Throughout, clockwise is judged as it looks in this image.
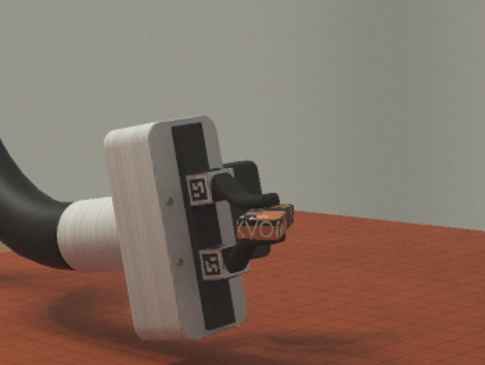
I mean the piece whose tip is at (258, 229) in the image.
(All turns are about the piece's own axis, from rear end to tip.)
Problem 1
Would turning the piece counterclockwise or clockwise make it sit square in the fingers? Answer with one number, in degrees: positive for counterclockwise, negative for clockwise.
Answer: 9
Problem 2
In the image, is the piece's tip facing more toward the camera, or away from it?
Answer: Toward
